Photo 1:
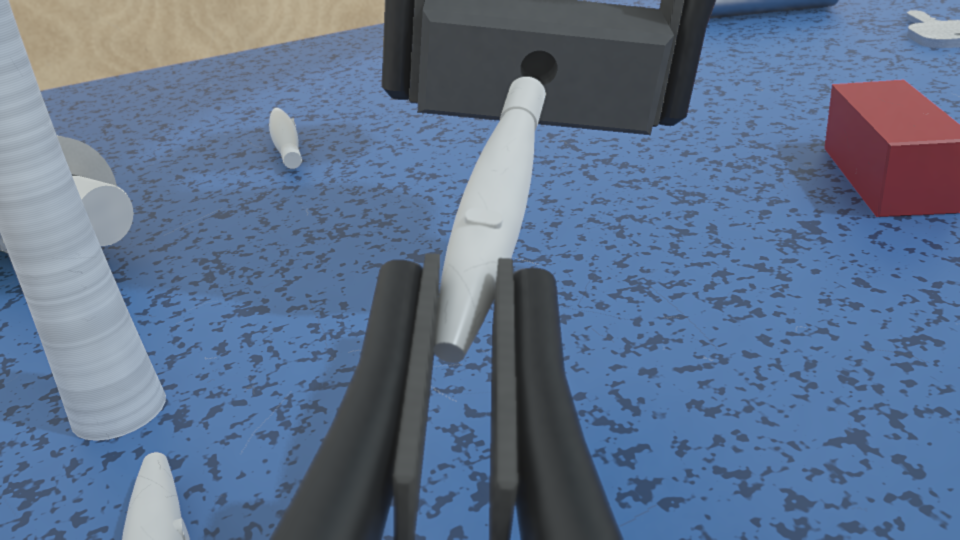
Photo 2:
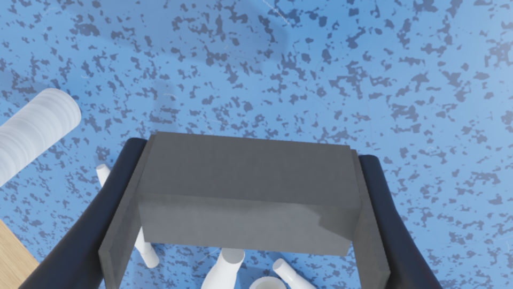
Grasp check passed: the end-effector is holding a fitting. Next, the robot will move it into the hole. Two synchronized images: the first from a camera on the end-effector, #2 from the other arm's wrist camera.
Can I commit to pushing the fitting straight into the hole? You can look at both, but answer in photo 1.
No. Swing the fitting's rear end 12° right and 11° to the near side, pivoting on its leading end. Shift the fitting 2.1 mm right. Then push it straight in.
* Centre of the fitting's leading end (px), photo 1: [527, 91]
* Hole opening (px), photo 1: [538, 68]
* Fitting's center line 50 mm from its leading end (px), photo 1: [453, 337]
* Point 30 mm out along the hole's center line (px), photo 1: [547, 147]
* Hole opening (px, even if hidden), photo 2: [244, 225]
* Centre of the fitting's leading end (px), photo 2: [233, 253]
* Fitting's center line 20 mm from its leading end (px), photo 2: [220, 281]
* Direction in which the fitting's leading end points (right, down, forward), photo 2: [0.22, -0.58, -0.78]
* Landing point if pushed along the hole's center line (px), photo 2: [234, 224]
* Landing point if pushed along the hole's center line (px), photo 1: [526, 67]

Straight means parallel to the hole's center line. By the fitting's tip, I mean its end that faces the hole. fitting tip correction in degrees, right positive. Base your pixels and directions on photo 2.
-9

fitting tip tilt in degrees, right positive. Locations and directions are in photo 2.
9
